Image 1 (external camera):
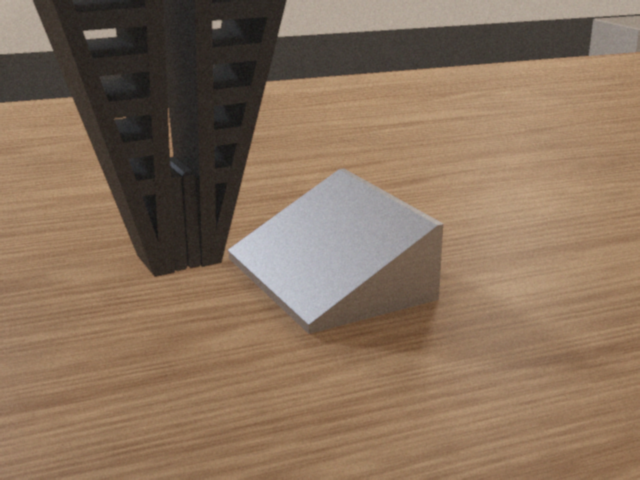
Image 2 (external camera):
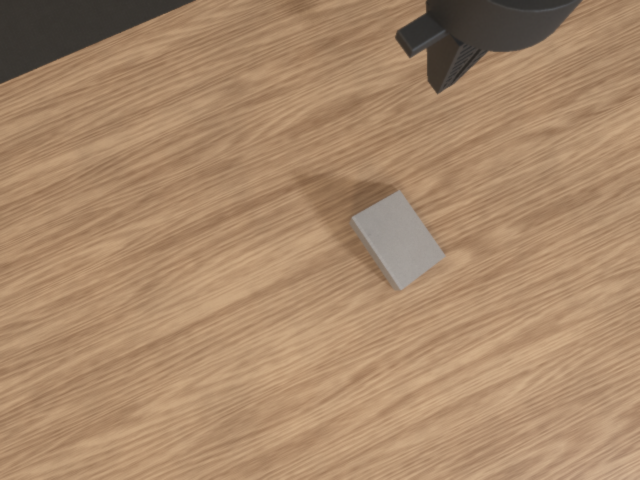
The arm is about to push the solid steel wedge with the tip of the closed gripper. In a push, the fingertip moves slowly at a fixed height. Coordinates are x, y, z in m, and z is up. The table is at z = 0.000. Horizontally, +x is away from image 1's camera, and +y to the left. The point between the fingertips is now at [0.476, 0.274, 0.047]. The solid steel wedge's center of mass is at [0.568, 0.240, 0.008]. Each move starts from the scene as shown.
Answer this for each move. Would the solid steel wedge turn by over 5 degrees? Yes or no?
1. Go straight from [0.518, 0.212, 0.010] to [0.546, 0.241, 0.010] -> Yes
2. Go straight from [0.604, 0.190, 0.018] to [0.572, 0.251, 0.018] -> Yes
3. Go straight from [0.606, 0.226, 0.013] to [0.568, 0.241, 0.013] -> Yes
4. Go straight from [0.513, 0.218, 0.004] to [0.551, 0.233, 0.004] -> No
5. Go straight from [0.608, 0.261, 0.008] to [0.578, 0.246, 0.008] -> No
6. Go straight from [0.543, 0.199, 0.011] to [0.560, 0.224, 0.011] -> No
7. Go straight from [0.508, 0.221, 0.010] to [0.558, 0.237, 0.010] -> No
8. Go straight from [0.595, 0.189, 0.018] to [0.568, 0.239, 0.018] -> No
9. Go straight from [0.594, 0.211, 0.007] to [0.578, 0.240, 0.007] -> Yes
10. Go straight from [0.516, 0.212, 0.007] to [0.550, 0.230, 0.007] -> No
